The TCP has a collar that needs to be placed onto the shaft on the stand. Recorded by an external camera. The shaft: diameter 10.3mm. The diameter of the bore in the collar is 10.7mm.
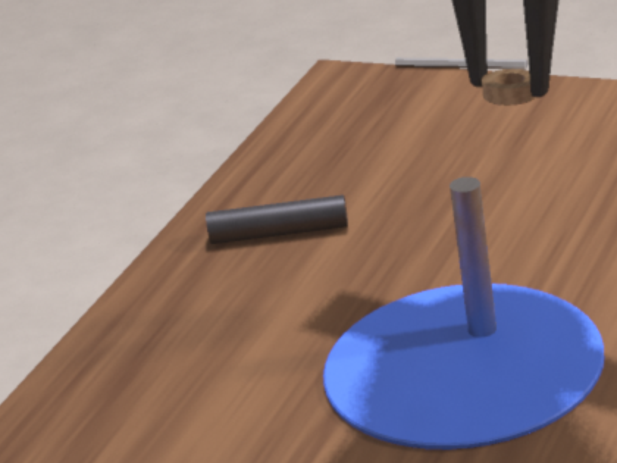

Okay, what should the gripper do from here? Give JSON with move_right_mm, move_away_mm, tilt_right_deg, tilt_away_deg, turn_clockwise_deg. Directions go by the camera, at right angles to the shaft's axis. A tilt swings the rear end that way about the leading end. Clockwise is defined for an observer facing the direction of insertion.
{"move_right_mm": -18.8, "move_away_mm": -28.2, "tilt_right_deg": -3, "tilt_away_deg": -5, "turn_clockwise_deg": 0}
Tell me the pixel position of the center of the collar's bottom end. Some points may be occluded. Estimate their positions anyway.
(510, 95)
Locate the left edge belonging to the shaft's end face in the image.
(449, 186)
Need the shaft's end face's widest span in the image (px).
30 px
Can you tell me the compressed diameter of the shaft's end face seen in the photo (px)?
15 px
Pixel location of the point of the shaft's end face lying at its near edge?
(465, 191)
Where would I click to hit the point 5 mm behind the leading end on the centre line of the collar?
(509, 81)
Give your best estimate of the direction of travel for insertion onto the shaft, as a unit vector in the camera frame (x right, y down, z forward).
[0.08, 0.82, 0.57]
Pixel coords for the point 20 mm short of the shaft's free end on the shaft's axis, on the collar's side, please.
(458, 131)
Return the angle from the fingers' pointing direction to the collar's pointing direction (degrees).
0°
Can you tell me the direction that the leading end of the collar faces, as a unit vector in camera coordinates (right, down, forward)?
[0.04, 0.87, 0.50]
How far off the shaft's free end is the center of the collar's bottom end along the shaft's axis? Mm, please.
17.0 mm
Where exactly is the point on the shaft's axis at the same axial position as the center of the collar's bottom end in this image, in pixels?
(459, 139)
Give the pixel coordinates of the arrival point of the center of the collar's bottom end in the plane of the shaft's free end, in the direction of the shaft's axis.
(515, 139)
